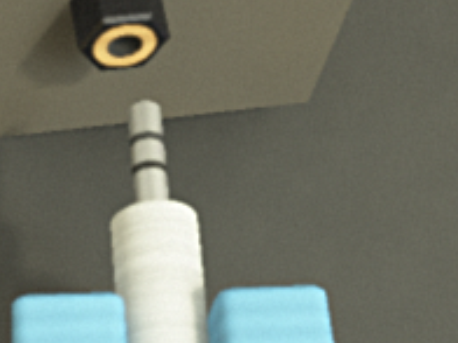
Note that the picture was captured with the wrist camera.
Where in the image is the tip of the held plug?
(143, 107)

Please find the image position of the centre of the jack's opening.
(124, 46)

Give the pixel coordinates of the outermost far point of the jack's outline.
(127, 57)

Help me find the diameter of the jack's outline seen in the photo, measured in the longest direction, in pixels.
39

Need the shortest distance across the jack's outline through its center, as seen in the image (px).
23

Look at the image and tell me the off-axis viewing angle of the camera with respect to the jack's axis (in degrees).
54.0

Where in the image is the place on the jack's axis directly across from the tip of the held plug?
(135, 98)

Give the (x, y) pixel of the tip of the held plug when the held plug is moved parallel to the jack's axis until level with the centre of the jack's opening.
(133, 55)

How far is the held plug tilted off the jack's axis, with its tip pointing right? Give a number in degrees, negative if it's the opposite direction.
+5.4

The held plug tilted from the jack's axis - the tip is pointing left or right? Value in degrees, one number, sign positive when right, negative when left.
+5.4

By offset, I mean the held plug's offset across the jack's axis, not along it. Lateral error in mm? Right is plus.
0.7 mm

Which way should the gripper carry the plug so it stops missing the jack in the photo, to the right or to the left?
It should carry it to the left.

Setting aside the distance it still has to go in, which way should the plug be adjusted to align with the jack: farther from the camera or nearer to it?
Nearer

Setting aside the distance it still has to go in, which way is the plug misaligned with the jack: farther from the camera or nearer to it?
Farther

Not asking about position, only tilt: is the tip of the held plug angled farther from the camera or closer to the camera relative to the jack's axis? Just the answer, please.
farther

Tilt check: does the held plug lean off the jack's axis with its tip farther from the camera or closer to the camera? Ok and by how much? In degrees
2.3 deg farther

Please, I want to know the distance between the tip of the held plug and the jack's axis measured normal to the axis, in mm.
2.2
